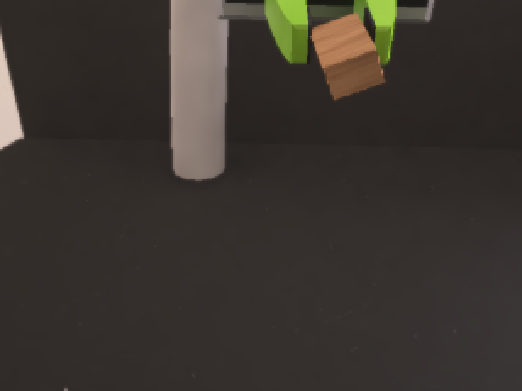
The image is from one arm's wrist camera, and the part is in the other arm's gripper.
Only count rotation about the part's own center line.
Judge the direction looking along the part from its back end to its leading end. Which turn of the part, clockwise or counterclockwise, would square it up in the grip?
Counterclockwise
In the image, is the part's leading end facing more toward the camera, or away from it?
Toward
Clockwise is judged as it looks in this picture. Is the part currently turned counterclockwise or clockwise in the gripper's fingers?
Counterclockwise
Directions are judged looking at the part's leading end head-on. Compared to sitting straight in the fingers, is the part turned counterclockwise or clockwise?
Counterclockwise
